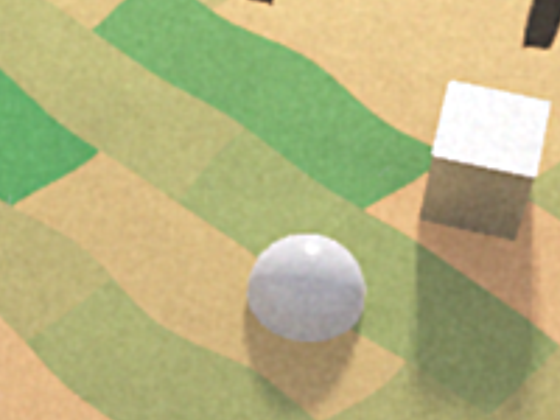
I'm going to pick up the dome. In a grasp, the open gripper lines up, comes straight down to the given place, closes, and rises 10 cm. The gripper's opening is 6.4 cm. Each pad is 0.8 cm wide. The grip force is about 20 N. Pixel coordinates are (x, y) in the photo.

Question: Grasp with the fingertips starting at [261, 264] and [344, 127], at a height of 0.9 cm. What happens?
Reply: A finger hits the dome on the way in.
